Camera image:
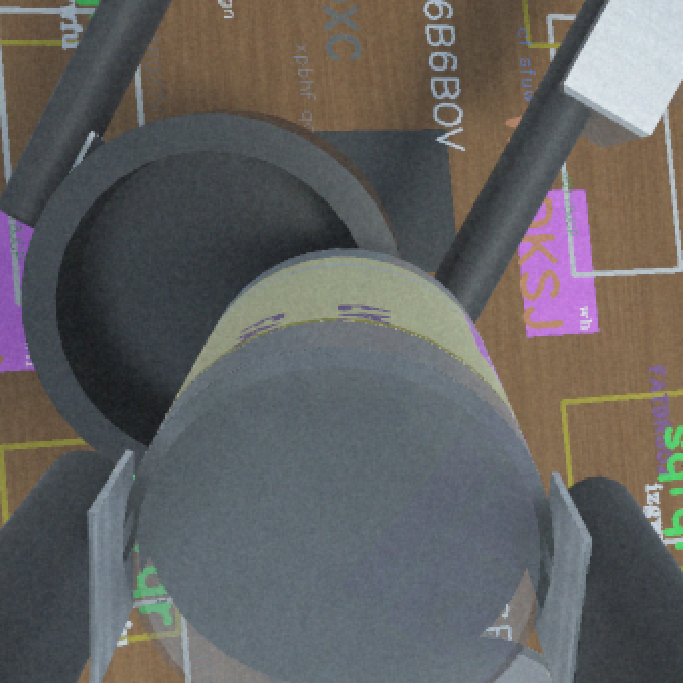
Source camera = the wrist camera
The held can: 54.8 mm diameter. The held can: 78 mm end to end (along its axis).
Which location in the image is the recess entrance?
(213, 314)
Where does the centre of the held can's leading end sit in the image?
(345, 389)
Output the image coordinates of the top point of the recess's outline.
(209, 151)
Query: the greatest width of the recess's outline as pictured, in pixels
320 px
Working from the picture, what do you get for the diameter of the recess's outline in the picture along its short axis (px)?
307 px
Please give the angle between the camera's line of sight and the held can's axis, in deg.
16.2°
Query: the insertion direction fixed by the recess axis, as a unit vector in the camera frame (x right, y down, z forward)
[0.03, -0.29, 0.96]
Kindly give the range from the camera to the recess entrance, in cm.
21.5 cm
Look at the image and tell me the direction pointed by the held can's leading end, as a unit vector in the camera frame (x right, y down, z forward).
[0.03, -0.30, 0.95]
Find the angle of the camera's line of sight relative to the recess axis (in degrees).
13.6°
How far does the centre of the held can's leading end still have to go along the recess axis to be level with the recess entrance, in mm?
Unclear when looking along the axis: probably 0 to 19 mm. A side view would settle it.
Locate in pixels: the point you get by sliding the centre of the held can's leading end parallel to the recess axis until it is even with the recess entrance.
(345, 385)
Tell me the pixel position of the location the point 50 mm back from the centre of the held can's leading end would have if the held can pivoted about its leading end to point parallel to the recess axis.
(341, 477)
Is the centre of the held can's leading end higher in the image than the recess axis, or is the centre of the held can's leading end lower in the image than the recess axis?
lower
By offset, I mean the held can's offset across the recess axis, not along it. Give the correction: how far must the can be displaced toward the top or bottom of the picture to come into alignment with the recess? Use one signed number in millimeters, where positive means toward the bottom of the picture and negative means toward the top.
-14 mm
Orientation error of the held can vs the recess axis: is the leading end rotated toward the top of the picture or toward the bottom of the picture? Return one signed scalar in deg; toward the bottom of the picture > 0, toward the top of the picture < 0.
-0.9
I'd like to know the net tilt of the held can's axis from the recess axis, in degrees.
0.9°
